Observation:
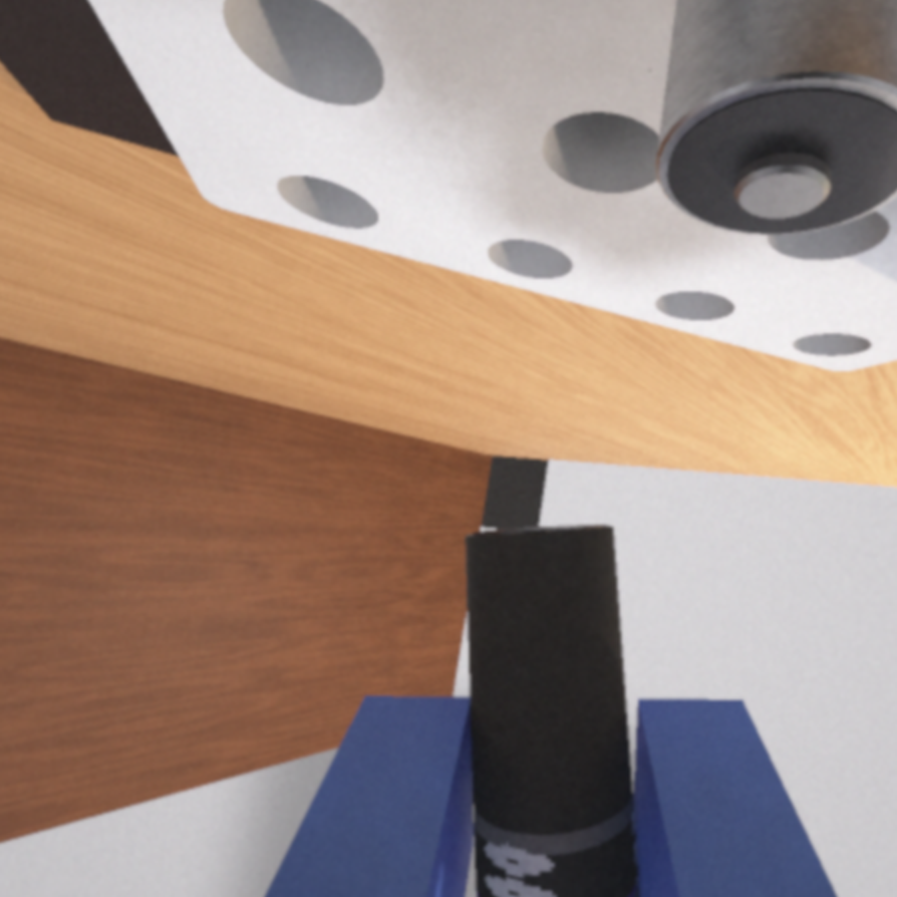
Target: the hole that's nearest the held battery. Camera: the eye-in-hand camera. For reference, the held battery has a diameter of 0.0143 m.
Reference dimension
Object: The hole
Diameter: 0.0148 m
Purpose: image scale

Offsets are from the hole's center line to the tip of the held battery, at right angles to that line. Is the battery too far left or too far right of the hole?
left

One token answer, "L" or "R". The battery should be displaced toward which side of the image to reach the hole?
R

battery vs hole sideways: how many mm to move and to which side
1 mm, right

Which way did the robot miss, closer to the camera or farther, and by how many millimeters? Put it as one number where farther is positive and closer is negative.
-4 mm

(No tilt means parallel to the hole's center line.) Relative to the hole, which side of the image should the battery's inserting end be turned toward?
Right
